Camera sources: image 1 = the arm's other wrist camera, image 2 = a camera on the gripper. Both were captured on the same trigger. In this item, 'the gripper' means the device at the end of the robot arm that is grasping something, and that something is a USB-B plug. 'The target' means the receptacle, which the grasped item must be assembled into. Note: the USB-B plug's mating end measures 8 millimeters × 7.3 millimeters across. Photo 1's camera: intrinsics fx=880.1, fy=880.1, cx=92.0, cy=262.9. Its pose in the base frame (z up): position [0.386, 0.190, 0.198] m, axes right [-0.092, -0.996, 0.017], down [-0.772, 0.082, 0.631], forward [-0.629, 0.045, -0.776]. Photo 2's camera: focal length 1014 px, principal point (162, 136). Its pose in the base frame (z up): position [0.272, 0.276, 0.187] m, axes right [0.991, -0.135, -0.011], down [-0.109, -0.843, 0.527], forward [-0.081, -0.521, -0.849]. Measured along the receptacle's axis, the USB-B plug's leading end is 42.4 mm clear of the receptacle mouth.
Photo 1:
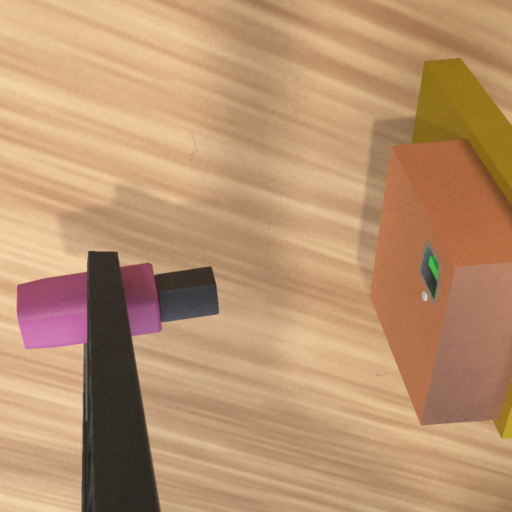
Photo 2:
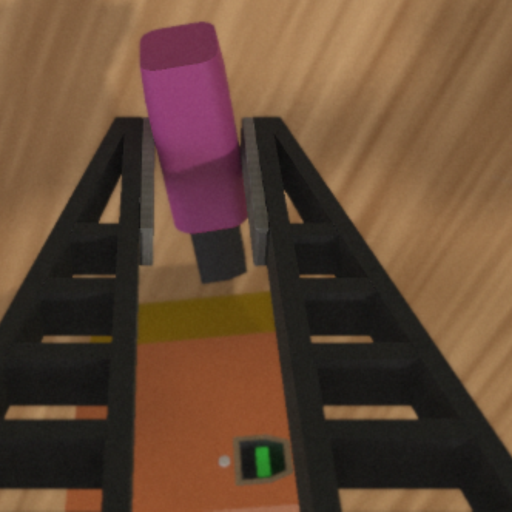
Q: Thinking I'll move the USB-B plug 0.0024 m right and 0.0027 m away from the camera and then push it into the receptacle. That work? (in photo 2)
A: No. That move goes the wrong way. Tilt the USB-B plug's back end 3° right and 2° away from the camera, pivoting on its leading end. Move the USB-B plug 0.0024 m right and 0.0027 m toward the camera. Then guide it straight in.

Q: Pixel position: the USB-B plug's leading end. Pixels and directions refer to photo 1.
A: (215, 288)

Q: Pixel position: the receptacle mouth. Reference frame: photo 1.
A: (430, 270)

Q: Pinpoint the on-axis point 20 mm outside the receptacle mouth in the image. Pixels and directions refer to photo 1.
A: (329, 278)

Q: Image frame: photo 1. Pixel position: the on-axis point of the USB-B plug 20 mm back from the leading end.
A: (118, 302)

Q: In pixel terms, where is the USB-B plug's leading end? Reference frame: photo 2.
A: (223, 265)

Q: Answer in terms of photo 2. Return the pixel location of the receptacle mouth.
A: (262, 458)

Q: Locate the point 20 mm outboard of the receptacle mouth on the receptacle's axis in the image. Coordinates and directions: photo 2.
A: (252, 377)

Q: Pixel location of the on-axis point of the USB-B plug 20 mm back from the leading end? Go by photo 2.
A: (202, 164)

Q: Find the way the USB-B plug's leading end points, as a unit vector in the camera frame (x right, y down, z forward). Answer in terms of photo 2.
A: [0.19, 0.81, 0.55]

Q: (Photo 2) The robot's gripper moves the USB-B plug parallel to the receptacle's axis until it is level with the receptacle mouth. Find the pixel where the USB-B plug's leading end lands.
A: (247, 448)

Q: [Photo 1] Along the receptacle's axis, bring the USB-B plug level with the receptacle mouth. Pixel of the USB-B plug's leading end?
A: (424, 271)
